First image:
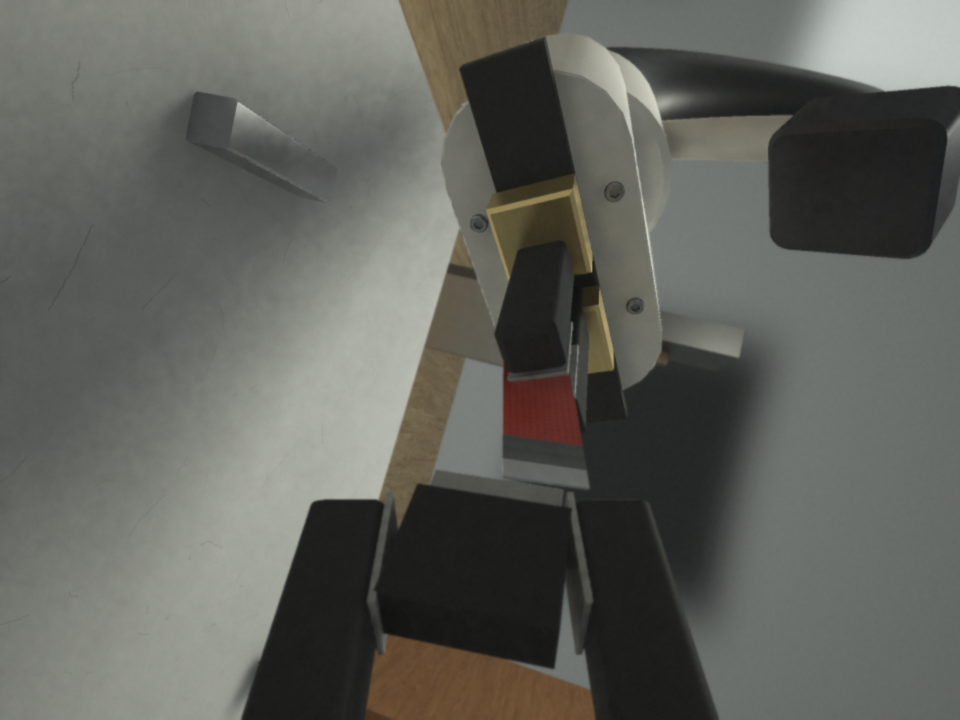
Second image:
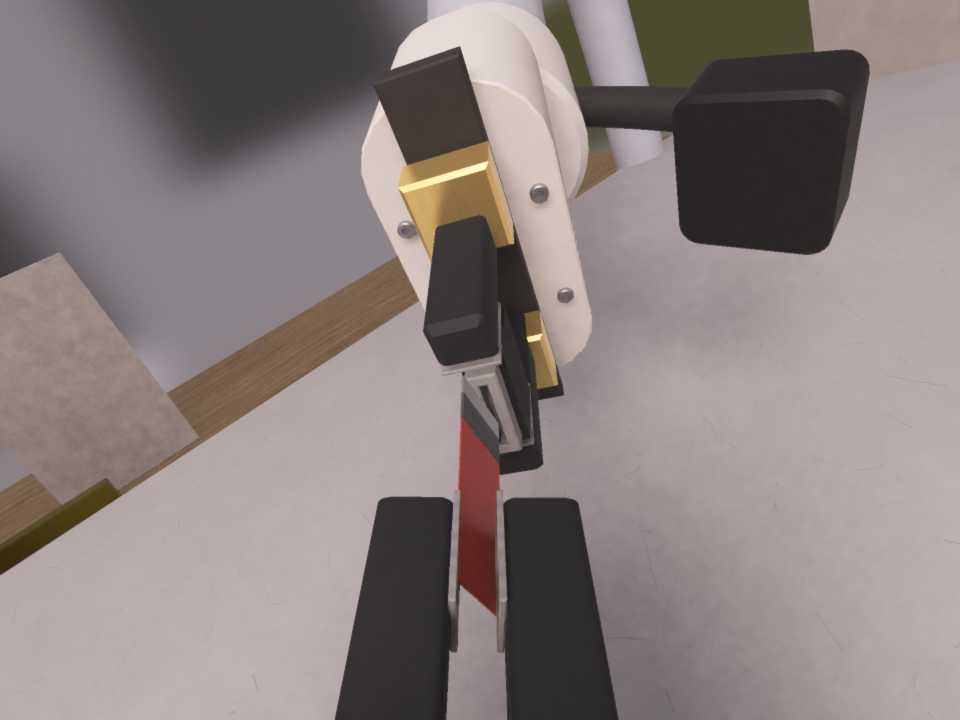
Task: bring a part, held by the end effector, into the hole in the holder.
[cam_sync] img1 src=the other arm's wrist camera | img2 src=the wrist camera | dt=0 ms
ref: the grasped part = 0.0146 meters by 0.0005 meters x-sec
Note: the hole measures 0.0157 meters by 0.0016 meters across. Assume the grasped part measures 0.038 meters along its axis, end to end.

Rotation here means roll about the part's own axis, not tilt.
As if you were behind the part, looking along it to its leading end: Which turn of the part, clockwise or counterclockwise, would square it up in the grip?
clockwise

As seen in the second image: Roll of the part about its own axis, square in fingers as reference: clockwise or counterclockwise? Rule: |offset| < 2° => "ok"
counterclockwise

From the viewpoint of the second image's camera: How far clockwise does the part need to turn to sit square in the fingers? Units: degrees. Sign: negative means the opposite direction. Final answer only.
+27
